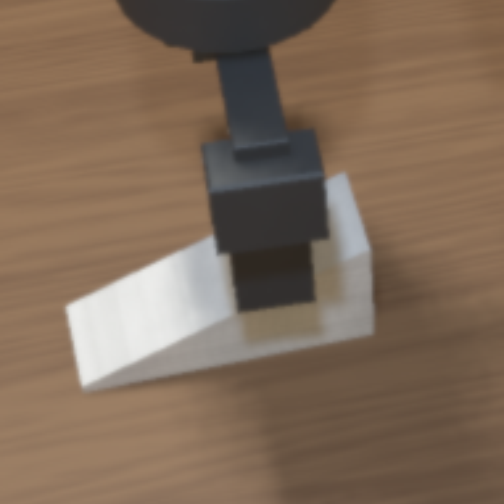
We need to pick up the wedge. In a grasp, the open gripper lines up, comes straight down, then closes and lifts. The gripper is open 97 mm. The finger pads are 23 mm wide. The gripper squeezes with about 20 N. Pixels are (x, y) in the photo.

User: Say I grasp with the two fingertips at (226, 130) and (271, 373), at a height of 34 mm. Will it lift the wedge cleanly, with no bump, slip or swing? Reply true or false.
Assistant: false
